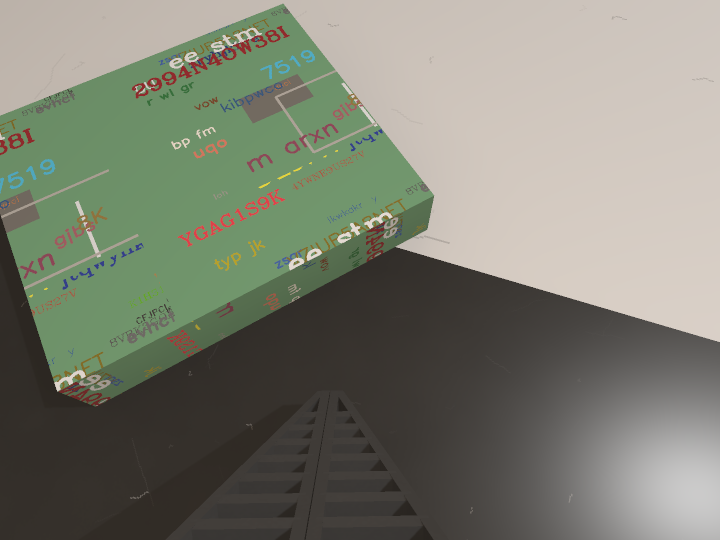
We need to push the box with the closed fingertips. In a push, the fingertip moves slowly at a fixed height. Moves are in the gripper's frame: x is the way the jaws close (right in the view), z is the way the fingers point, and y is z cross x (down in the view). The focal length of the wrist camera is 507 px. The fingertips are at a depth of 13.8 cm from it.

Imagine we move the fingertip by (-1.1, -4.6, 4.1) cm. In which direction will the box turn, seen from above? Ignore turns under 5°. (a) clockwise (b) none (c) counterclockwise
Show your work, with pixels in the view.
The push goes from (331, 405) to (300, 213).
In the view, it goes mostly up.
The center of mass is at (201, 178). Projected to the push's height, it's at (198, 170).
The push's line passes right of the center of mass.
Pushing up, right of the center of mass, turns it counterclockwise.
Answer: c
